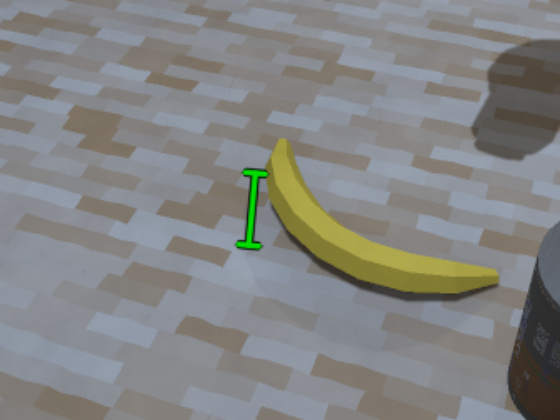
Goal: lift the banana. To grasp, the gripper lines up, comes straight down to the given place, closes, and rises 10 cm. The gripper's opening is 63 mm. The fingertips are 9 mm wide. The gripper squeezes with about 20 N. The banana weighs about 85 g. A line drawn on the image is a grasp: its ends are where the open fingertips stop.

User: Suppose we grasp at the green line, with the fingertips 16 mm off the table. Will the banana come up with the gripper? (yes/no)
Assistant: no
